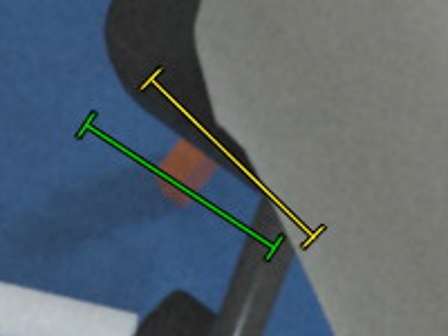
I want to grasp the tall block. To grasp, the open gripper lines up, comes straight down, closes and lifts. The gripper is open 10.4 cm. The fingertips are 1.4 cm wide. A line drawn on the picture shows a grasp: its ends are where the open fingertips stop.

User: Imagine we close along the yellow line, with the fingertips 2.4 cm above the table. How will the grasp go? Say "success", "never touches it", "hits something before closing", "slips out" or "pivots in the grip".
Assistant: success
